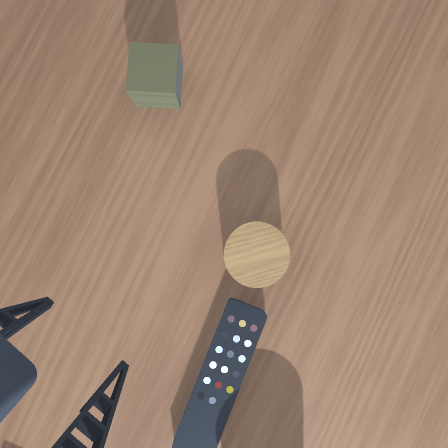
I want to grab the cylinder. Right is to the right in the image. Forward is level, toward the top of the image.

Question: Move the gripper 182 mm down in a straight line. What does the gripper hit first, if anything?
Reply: Nothing
